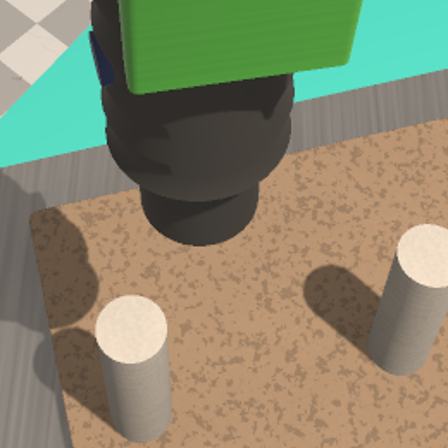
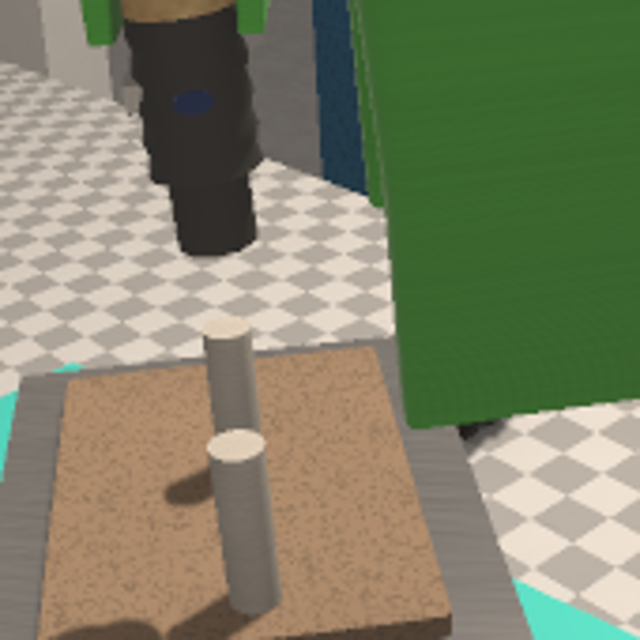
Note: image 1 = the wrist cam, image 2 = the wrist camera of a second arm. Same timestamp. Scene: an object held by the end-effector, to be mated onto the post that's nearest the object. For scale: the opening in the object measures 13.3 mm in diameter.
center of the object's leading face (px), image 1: [199, 195]
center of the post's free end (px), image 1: [131, 328]
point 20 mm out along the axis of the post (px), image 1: [124, 277]
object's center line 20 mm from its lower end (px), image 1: [197, 109]
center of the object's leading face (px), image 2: [218, 241]
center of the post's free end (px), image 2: [236, 445]
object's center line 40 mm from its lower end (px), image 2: [188, 54]
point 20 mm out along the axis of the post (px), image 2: [226, 363]
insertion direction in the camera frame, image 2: [0.02, 0.86, 0.50]
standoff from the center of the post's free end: 42 mm
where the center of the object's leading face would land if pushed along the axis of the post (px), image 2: [237, 416]
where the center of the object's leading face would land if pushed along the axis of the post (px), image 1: [199, 317]
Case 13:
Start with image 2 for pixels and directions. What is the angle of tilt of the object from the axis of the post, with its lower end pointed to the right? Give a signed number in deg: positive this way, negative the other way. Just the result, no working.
+3
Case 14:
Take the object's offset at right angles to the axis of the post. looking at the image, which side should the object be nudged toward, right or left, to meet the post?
left
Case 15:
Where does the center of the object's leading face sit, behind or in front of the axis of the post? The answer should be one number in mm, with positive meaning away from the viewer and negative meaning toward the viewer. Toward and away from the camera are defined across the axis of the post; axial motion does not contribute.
+12
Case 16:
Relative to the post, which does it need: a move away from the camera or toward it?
toward
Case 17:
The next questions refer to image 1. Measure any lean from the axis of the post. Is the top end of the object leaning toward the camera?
No
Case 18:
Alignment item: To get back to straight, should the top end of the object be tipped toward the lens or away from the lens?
The top end should be tipped 3° toward the lens.
